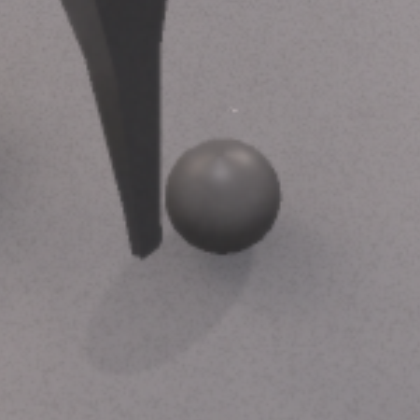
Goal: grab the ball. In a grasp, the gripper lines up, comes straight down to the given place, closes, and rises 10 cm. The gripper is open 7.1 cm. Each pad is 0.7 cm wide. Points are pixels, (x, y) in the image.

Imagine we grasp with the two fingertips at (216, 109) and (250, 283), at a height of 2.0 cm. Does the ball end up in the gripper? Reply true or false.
true
